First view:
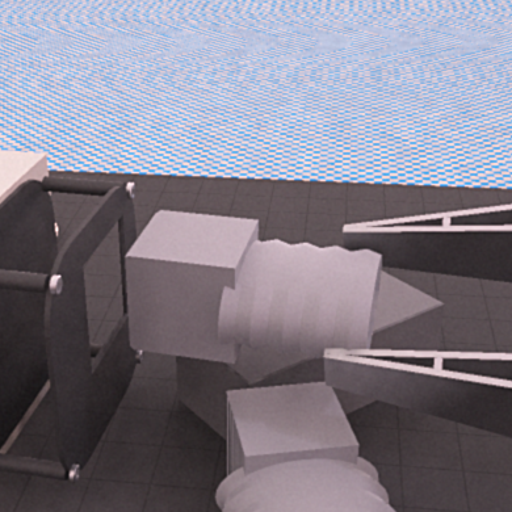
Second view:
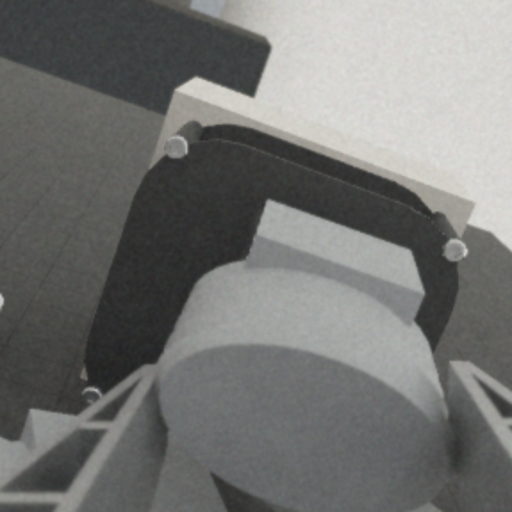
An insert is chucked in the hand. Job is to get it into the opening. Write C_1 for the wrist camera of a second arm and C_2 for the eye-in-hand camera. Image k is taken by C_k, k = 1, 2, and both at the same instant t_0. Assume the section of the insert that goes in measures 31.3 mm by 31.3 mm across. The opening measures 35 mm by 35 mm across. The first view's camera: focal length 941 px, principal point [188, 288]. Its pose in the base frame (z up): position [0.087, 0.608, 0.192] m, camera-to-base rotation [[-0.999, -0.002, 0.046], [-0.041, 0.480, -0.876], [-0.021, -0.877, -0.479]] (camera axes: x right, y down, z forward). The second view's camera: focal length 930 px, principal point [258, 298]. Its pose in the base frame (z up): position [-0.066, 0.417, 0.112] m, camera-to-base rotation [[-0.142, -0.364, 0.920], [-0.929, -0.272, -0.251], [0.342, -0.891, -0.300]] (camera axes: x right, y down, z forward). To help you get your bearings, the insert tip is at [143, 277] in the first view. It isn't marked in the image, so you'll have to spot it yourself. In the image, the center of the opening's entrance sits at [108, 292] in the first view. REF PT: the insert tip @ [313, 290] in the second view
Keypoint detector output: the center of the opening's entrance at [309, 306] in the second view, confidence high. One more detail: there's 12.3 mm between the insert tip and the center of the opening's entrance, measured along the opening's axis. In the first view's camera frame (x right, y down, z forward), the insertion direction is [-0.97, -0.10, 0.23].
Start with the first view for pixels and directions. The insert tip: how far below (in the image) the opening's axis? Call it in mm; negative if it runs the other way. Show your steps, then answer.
Leading end at [143, 277], opening at [108, 292]
Gap along the axis ≈ 12.3 mm
Pushed straight in, it lands at [104, 273]
Its miss has a component of 17.9 px up in the image
Scale that way ≈ 3.25 px/mm
Offset = 17.9 / 3.25 = 5.5 mm
Final answer: -5.5

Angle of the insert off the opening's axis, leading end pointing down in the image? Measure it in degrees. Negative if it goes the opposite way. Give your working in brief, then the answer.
Leading end at [143, 277]
50 mm back along its center line: [307, 297]
If it were straight, that would be at [308, 295]
The difference has a component of 2.8 px down in the image
At about 3.45 px/mm, that's 2.8 / 3.45 = 0.8 mm
Its rear end leans asin(0.8 / 50) = 1° that way, so its leading end points up in the image
Final answer: -1

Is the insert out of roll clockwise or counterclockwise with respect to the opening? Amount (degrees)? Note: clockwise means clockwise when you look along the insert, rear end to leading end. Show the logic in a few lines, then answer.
Across its leading end, its midline runs from [141, 233] to [145, 319]
Matched to the opening, that would run from [141, 233] to [144, 320]
So it's rolled about 1° counterclockwise
Final answer: 1° counterclockwise

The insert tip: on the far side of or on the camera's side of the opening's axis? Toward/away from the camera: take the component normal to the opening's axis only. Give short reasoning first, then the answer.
The first view: leading end at [143, 277], opening at [108, 292]
The second view: leading end at [313, 290], opening at [309, 306]
Let g be the gap along the axis, d the offset away from the first view's camera, and s the offset downward in the first view
s ≈ -5.5 mm
In the first view it looks 10.0 mm out along the axis: 0.95 g + 0.31 d = 10.0
In the second view it looks 0.8 mm across the axis (right is positive): 0.64 d - 0.76 s = 0.8
Solving: g = 12.2 mm, d = -5.3 mm
Final answer: camera's side

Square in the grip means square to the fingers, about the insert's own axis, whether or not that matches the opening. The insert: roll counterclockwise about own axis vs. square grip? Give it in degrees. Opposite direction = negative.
-21

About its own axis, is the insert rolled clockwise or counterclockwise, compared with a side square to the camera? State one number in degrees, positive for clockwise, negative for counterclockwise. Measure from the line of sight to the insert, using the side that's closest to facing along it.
-30
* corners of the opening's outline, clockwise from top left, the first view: [122, 218], [128, 313], [93, 369], [84, 267]
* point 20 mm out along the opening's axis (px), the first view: [170, 299]
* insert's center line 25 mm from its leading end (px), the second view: [310, 329]
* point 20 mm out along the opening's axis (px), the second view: [308, 336]
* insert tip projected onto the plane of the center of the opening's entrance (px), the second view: [313, 274]

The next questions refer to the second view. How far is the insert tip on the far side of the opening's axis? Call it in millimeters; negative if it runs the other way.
-7.6
